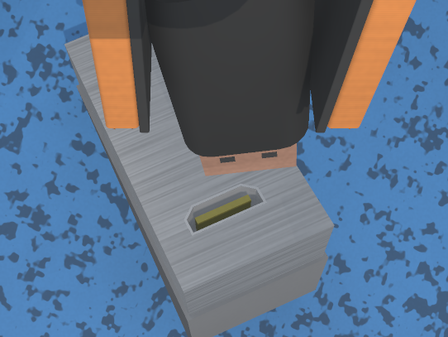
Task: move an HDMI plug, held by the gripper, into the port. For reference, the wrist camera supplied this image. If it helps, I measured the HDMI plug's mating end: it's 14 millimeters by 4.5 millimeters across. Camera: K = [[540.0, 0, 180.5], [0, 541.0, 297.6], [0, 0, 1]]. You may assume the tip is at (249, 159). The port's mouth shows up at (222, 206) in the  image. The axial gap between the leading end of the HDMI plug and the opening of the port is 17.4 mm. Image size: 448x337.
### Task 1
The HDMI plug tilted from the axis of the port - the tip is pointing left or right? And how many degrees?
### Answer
right, 6°

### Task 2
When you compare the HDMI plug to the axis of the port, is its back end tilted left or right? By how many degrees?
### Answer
left, 6°

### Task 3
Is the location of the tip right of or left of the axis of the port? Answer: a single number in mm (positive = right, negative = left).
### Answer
4.5

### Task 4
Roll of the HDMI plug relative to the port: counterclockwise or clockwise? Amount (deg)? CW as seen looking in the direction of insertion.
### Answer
clockwise, 24°
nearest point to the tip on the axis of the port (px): (221, 151)

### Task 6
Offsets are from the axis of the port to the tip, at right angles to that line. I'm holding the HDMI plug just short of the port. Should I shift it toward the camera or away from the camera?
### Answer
I should shift it away from the camera.

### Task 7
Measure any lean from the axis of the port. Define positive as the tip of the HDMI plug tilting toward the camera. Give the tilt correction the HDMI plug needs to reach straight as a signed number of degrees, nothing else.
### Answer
3

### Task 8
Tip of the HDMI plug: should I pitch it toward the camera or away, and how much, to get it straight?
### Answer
Toward, 3°
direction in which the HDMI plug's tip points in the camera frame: [0.19, 0.29, 0.94]
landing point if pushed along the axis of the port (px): (246, 213)
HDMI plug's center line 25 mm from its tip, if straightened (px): (256, 30)
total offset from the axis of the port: 4.7 mm
